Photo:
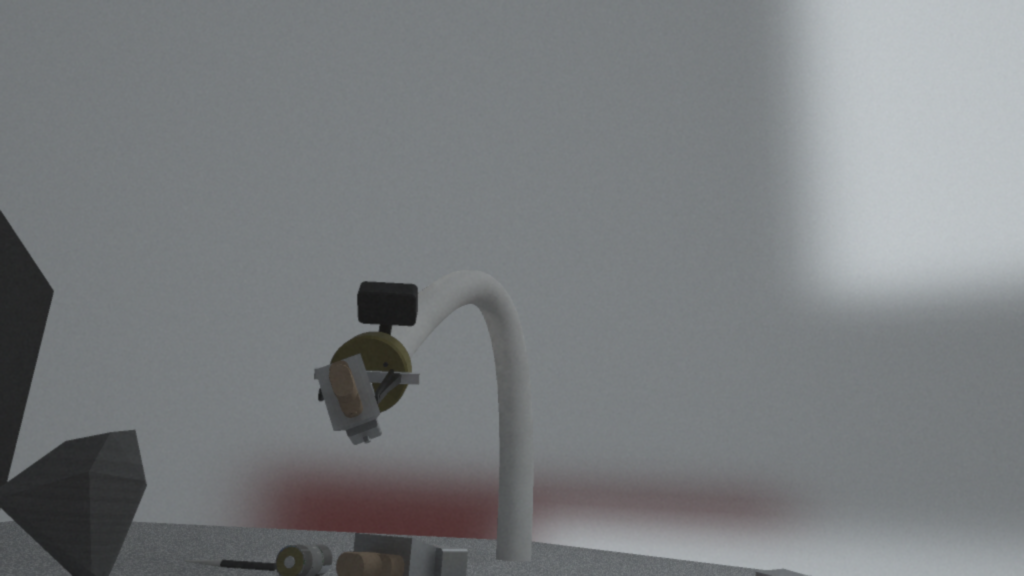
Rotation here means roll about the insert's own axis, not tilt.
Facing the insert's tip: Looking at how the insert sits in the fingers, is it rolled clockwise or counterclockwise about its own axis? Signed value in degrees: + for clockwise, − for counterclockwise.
-24
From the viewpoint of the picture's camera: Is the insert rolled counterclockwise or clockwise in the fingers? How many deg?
counterclockwise, 24°
